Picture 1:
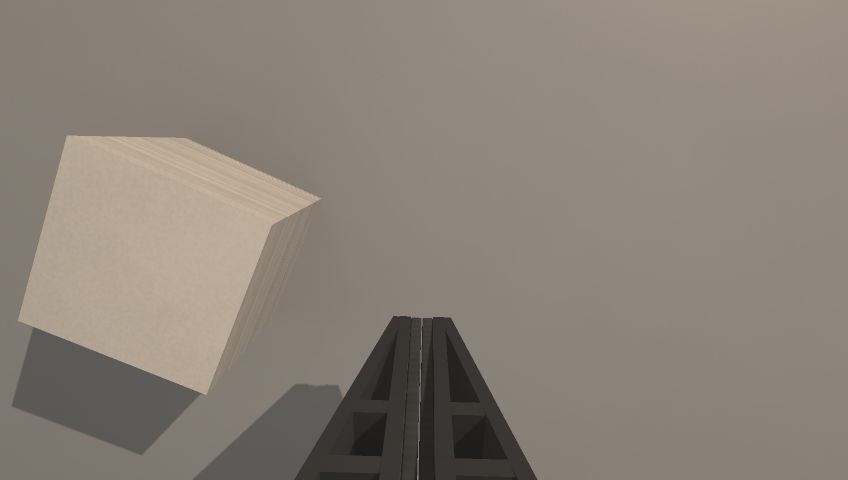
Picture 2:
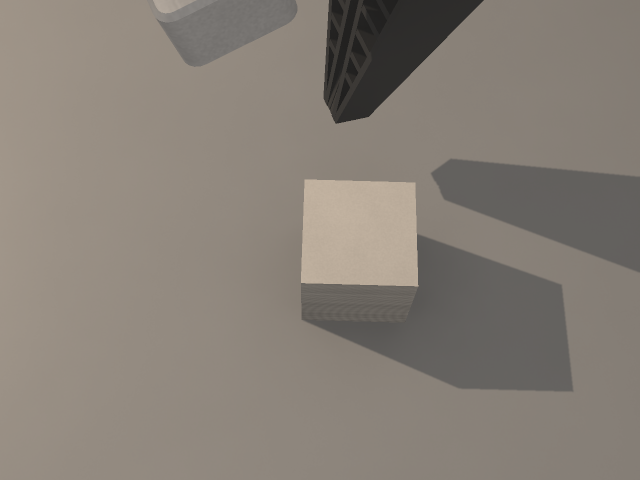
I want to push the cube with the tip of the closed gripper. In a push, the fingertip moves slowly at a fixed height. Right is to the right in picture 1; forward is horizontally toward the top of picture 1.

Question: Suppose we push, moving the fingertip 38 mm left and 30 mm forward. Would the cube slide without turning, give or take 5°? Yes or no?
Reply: No

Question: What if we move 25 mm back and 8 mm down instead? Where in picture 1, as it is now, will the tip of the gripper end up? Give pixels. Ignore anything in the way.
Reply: (421, 416)

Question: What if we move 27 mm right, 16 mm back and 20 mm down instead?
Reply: (516, 364)
